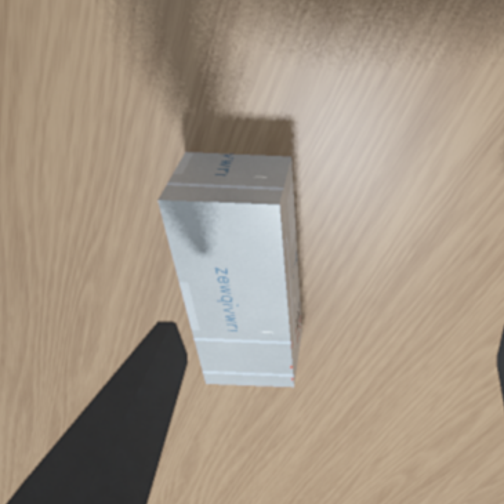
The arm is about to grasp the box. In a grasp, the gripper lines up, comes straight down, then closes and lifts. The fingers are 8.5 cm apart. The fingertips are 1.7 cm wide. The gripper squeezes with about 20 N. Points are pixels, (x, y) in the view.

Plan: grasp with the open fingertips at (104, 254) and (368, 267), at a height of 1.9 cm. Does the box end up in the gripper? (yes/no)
yes
